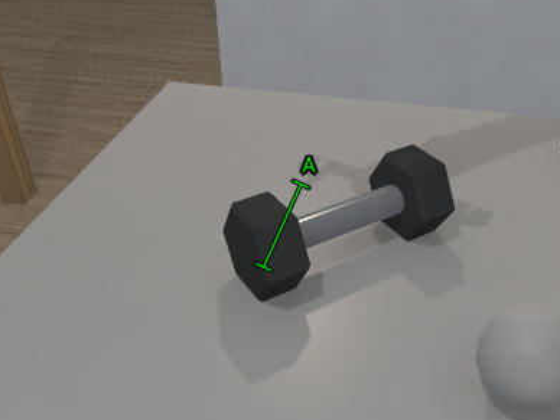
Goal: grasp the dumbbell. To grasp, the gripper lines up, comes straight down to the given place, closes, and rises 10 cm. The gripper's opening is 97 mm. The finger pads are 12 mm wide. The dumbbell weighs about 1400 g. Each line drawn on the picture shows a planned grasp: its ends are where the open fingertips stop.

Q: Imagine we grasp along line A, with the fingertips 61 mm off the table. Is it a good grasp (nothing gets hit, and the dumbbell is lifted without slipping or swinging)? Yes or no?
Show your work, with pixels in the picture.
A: Open fingertips: (263, 267) and (301, 184)
Way in: clear.
The fingers overlap it by 3 mm from their tips.
They meet a corner or a slope.
That's too steep for friction to hold.
Answer: No
